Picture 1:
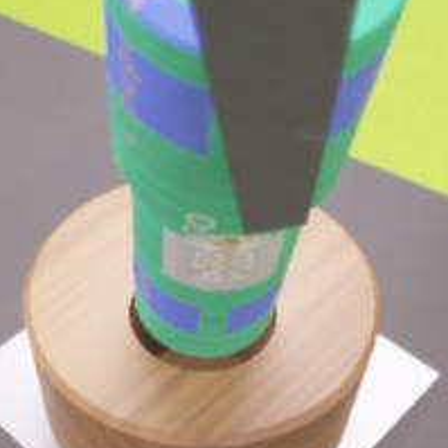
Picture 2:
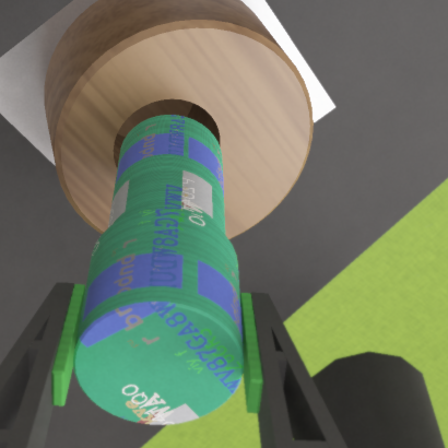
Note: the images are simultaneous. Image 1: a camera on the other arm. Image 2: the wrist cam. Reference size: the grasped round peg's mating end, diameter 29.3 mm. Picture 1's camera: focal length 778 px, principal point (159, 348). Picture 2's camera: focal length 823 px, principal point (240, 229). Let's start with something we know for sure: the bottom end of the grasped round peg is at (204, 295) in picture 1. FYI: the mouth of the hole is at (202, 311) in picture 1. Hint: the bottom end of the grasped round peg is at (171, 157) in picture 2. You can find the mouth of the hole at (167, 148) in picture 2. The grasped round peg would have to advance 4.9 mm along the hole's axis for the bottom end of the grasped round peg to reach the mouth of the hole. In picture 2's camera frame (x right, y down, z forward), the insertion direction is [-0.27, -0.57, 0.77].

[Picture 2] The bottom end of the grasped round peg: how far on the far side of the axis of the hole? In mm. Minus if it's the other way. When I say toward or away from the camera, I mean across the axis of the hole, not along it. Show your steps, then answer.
Picture 2: tip at (171, 157), hole at (167, 148)
Picture 1: tip at (204, 295), hole at (202, 311)
Let g be the gap along the axis, d the offset away from picture 2's camera, and s the offset to the right in picture 2
s ≈ 0.0 mm
In picture 2 it looks 2.7 mm out along the axis: 0.53 g + 0.85 d = 2.7
In picture 1 it looks 0.1 mm across the axis (right is positive): 0.84 d - 0.55 s = 0.1
Solving: g = 4.9 mm, d = 0.1 mm
Answer: +0.1
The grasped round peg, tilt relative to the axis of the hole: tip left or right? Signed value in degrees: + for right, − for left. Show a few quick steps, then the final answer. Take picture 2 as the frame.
Tip at (171, 157)
50 mm back along its center line: (165, 263)
If it were straight, that would be at (214, 262)
The difference has a component of 45.9 px left
At about 4.19 px/mm, that's 45.9 / 4.19 = 11.0 mm
Its back end leans asin(11.0 / 50) = 13° that way, so its tip points right
Answer: +13
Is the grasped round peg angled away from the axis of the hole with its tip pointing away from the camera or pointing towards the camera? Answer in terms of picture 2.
away
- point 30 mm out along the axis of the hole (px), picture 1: (208, 206)
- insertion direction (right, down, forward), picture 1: [0.01, 0.60, 0.80]
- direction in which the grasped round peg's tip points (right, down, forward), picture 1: [-0.02, 0.39, 0.92]
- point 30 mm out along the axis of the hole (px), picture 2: (191, 204)
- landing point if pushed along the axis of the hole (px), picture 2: (167, 148)
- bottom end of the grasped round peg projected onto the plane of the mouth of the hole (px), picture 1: (203, 310)
